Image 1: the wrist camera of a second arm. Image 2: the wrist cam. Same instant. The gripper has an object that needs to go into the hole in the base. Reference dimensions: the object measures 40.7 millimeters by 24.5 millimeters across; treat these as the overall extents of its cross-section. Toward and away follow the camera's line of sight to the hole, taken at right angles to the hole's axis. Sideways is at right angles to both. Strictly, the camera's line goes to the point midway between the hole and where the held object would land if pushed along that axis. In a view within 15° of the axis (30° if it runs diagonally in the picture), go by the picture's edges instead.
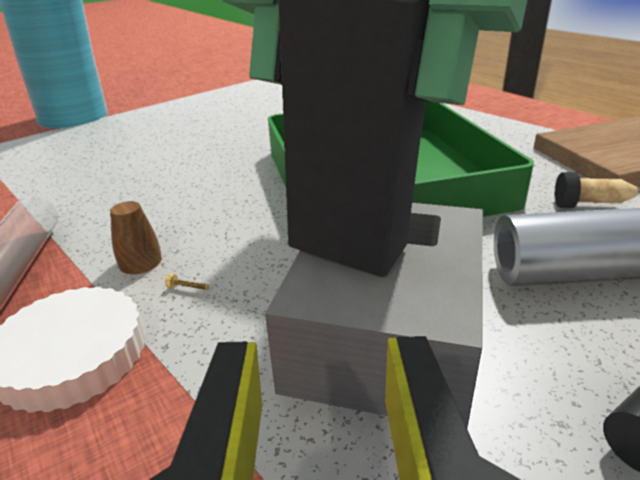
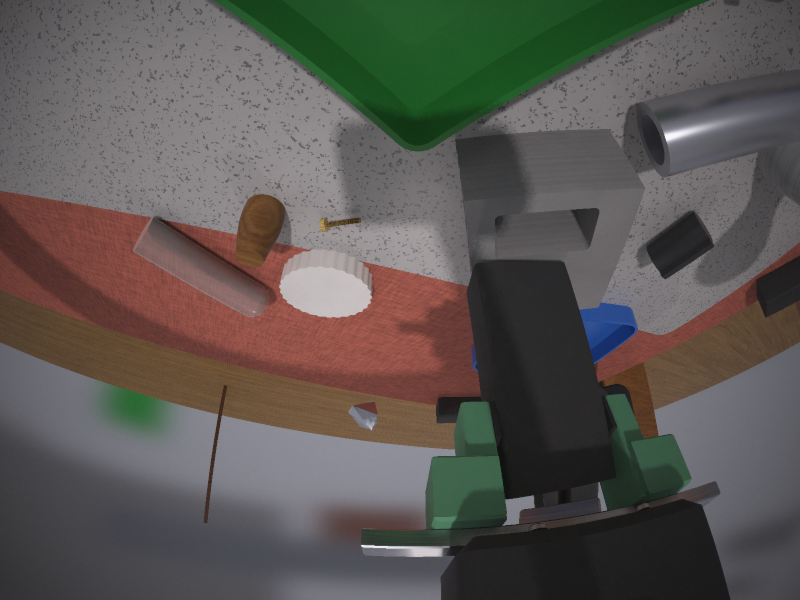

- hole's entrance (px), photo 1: (389, 225)
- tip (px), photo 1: (347, 244)
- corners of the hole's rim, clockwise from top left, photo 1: (347, 206), (441, 215), (437, 247), (333, 235)
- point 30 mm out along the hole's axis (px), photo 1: (391, 159)
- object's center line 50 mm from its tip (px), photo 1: (353, 120)
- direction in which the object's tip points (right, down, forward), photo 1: [-0.01, 0.82, 0.57]
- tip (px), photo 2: (515, 278)
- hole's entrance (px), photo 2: (546, 233)
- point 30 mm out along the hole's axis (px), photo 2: (563, 298)
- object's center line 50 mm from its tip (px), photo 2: (538, 388)
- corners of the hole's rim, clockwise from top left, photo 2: (494, 216), (600, 207), (589, 249), (495, 258)
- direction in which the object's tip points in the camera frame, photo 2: [-0.04, -0.86, 0.51]
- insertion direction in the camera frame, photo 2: [0.02, -0.85, 0.53]
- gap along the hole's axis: 0.37 cm
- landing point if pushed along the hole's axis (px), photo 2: (513, 271)
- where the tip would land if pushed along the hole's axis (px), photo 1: (347, 252)
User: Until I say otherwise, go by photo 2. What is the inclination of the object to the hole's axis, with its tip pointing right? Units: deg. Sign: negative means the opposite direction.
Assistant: -3
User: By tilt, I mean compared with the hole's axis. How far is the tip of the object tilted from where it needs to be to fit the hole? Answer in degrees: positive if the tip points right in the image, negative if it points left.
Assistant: -3°
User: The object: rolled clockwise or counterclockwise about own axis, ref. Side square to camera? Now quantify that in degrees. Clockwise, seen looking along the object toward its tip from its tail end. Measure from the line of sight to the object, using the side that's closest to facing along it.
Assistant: clockwise, 23 deg
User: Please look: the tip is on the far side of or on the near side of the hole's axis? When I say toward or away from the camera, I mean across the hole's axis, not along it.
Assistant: far side
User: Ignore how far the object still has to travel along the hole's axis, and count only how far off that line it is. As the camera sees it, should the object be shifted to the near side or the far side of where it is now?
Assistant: the near side
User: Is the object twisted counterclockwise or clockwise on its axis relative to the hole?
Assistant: clockwise
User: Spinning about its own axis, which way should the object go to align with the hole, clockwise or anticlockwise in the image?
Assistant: It should go anticlockwise.
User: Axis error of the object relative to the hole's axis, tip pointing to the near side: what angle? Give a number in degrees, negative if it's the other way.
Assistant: 3
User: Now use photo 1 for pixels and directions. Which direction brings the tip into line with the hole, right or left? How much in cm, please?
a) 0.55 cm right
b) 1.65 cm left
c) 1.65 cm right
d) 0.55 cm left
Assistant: c
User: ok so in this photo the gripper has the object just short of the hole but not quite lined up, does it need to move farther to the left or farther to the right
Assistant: farther to the right
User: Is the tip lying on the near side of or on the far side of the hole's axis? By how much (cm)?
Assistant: near side, 2.09 cm
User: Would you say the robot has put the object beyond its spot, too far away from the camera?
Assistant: No
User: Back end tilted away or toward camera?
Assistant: toward
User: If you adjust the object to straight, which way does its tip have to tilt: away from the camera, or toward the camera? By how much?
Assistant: Toward the camera, 3 degrees
